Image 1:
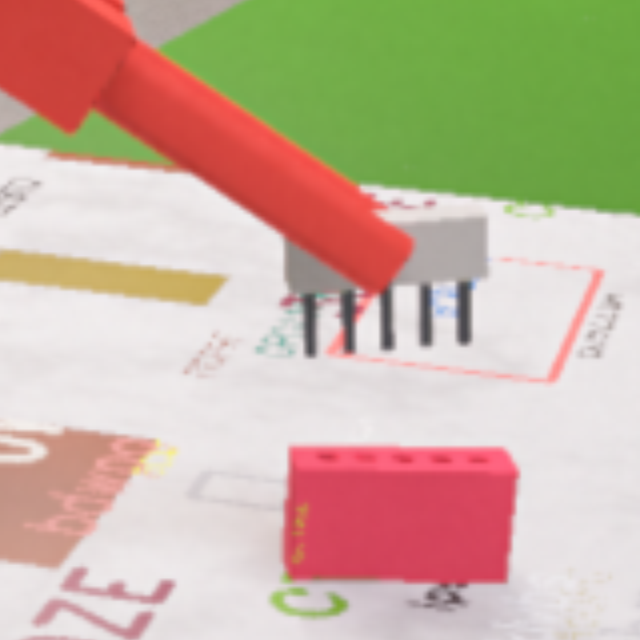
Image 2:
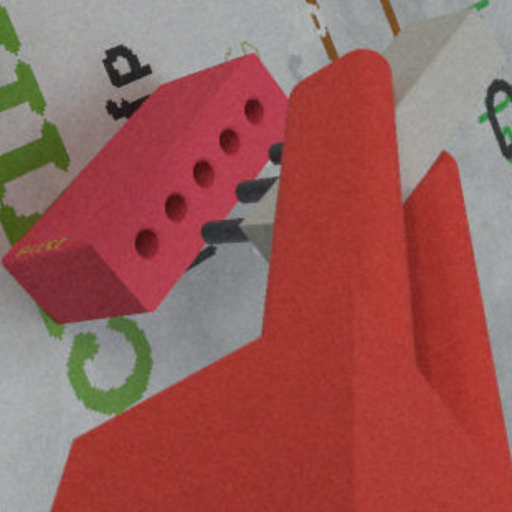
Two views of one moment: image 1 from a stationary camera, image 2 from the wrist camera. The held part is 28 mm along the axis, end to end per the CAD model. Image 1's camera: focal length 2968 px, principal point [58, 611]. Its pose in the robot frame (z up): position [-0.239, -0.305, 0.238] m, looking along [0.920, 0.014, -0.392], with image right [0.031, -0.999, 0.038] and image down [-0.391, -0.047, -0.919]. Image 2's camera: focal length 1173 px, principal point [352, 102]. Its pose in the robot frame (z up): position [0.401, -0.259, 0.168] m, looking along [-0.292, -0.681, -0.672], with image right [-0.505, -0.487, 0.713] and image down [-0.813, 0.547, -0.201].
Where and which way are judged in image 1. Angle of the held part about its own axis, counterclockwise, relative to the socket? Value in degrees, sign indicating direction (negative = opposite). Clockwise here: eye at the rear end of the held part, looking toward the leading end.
0
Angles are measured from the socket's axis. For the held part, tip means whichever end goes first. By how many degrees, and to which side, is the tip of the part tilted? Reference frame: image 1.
6° to the right
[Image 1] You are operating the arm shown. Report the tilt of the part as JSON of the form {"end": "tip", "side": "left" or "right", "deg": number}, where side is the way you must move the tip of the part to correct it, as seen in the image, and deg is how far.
{"end": "tip", "side": "left", "deg": 6}
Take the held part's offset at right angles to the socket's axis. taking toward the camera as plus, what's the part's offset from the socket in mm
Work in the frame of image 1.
-2.0 mm
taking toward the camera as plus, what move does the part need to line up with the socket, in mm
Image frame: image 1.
+2.0 mm
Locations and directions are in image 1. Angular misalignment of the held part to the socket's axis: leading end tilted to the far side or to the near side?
Far side
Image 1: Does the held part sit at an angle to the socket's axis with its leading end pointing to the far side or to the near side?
Far side
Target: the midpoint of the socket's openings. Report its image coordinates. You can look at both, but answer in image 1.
[403, 457]
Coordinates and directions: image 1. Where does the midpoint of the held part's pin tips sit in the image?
[387, 349]
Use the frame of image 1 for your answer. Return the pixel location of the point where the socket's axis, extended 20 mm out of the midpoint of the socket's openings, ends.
[411, 366]
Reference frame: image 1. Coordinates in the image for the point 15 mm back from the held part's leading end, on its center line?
[386, 279]
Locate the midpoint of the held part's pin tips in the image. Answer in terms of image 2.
[276, 154]
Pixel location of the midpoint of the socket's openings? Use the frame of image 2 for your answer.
[205, 173]
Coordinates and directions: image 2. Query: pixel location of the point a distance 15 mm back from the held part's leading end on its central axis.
[347, 143]
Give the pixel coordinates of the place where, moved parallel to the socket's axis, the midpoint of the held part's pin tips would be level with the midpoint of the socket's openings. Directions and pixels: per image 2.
[178, 179]
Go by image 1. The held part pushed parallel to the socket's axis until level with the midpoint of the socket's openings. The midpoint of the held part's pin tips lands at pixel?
[378, 452]
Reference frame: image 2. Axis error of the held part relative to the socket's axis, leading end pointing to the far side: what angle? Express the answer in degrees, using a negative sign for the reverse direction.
5
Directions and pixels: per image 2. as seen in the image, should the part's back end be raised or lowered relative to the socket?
it should be raised.
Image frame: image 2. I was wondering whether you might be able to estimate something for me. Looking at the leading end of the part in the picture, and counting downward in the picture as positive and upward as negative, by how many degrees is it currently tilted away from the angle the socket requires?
-4°
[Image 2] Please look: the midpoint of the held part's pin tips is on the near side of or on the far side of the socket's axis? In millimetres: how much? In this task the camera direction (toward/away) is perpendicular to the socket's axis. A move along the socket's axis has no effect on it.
Near side, 5.6 mm
